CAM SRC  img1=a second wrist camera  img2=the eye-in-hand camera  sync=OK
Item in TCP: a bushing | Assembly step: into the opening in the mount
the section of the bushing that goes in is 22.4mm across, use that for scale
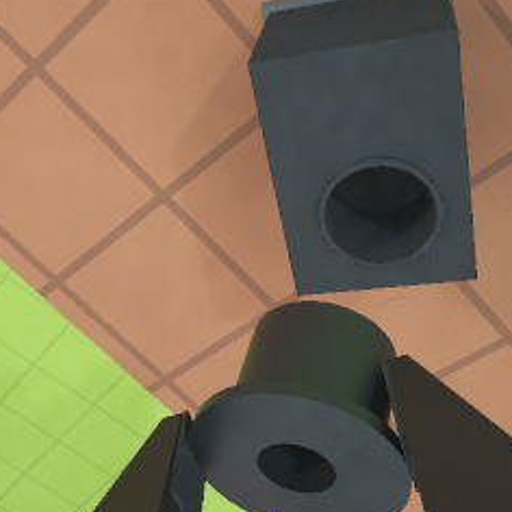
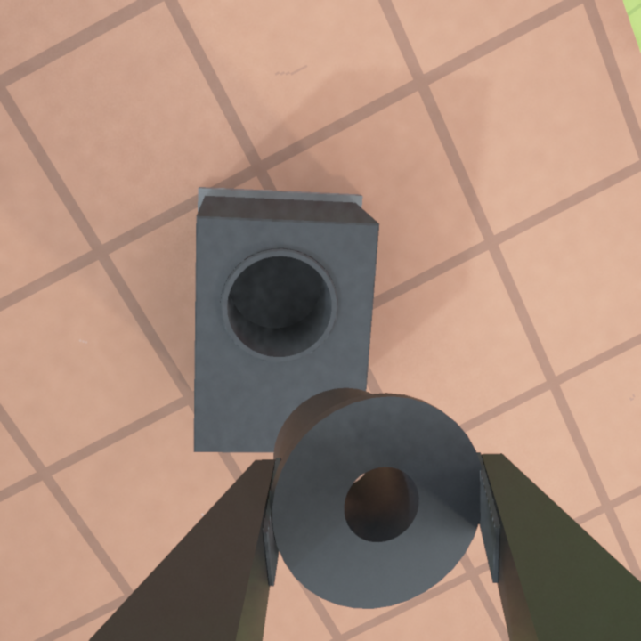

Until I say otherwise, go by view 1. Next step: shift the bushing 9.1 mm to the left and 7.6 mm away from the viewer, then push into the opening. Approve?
Not yet. That move goes the wrong way. Tilt the bushing's rear end 6.7° to the right and 8.6° toward the viewer, pivoting on its leading end. Move the bushing 9.1 mm to the right and 7.6 mm away from the viewer. Then push it straight in.
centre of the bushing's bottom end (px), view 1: x=323, y=354
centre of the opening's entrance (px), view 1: x=379, y=216
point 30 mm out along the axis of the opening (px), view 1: x=380, y=295
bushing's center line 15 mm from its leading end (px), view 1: x=304, y=434
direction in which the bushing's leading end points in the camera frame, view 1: [0.26, -0.63, 0.73]
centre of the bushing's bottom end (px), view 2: x=341, y=455
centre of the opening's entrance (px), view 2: x=279, y=307
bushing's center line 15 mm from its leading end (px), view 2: x=369, y=489
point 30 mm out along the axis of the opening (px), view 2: x=286, y=348
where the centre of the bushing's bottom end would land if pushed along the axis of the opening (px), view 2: x=311, y=345
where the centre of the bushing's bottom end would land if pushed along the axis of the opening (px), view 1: x=338, y=183
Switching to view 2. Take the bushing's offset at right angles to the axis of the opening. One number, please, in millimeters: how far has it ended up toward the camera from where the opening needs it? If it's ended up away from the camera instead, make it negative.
-10.8 mm
